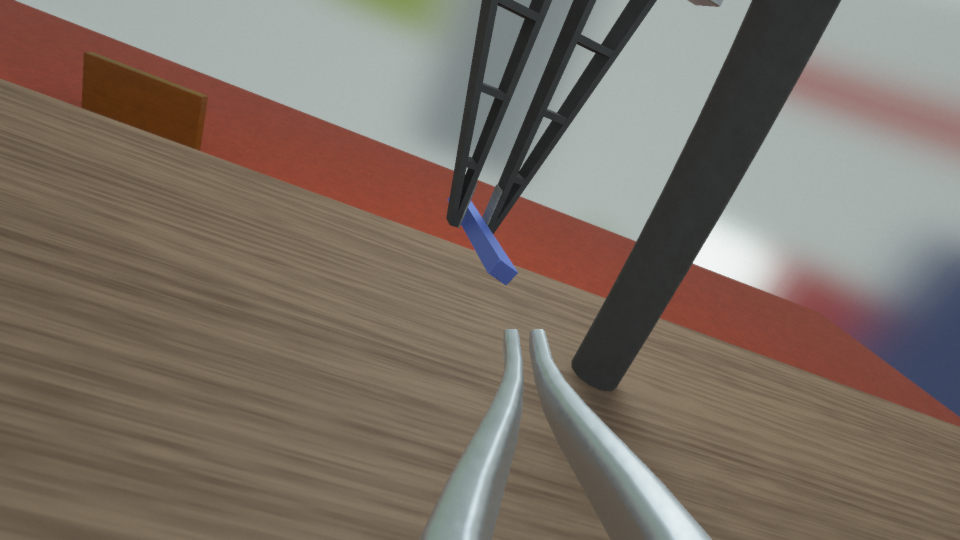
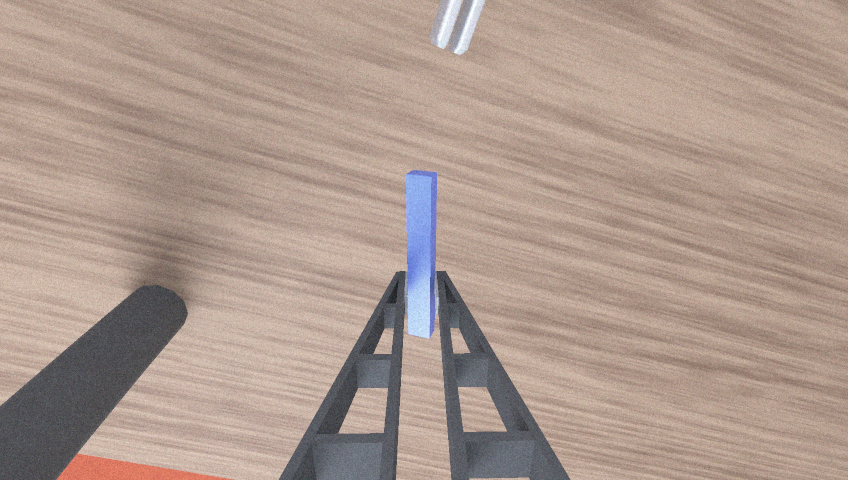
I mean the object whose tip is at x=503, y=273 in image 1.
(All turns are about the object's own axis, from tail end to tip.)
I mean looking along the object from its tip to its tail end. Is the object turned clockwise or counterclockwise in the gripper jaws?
clockwise
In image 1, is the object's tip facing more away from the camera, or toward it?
toward
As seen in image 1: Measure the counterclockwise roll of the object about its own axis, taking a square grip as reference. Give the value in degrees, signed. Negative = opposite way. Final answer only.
-20.8
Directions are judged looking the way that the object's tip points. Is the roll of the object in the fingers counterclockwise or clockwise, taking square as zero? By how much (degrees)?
20.8° counterclockwise
